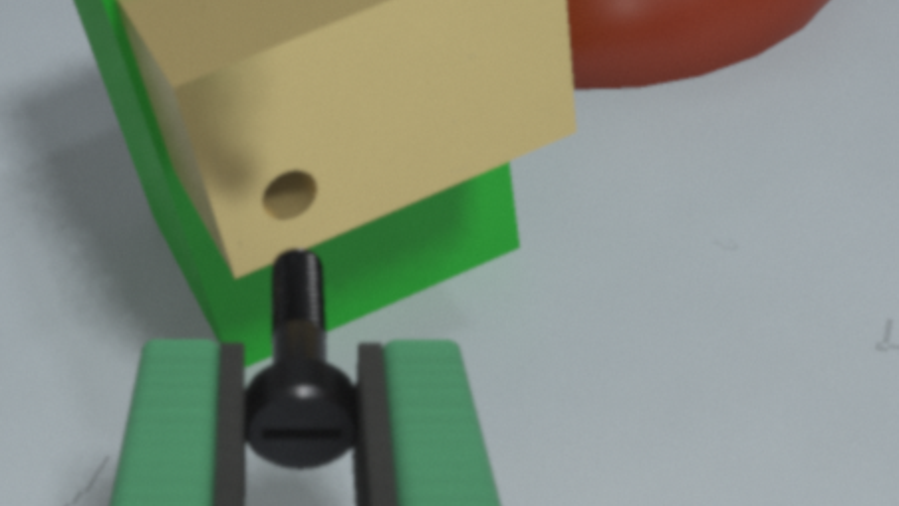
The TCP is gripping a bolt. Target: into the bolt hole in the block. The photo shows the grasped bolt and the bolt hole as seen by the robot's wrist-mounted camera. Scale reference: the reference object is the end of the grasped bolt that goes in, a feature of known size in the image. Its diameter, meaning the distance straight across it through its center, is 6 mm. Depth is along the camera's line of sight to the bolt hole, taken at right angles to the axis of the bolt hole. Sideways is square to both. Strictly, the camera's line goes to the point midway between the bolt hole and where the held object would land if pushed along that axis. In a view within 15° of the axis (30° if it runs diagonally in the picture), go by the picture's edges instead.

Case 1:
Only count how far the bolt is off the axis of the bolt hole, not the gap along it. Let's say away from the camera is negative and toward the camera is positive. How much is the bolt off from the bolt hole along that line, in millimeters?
-2 mm
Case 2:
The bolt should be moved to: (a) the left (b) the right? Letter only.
b
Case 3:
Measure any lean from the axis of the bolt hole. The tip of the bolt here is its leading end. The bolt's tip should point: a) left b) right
a
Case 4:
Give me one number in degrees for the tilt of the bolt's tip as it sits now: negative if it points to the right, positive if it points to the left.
-18°
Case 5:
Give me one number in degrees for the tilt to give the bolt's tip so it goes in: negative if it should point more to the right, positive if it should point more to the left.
+18°
